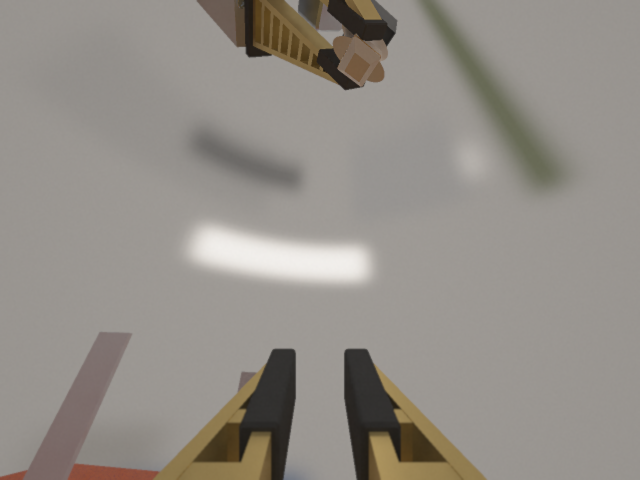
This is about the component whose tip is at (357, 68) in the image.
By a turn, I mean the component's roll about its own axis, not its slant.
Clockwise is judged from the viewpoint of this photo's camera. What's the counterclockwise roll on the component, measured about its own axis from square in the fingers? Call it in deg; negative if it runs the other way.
-14
